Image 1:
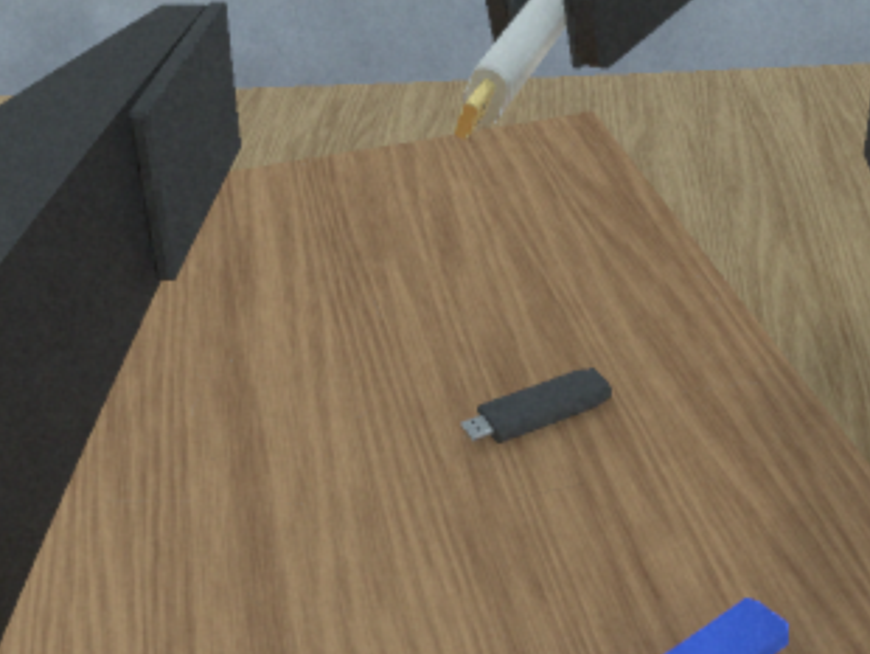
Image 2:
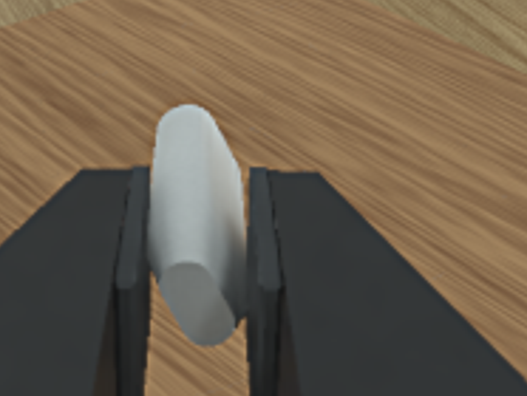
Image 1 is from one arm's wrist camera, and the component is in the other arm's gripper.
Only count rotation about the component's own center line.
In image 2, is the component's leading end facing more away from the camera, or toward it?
Away

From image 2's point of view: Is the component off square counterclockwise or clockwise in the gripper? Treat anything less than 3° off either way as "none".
Counterclockwise

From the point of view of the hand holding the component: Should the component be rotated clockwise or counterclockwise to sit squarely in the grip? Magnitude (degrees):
27° clockwise

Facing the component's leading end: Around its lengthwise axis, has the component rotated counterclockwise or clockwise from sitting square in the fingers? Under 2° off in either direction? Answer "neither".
Clockwise
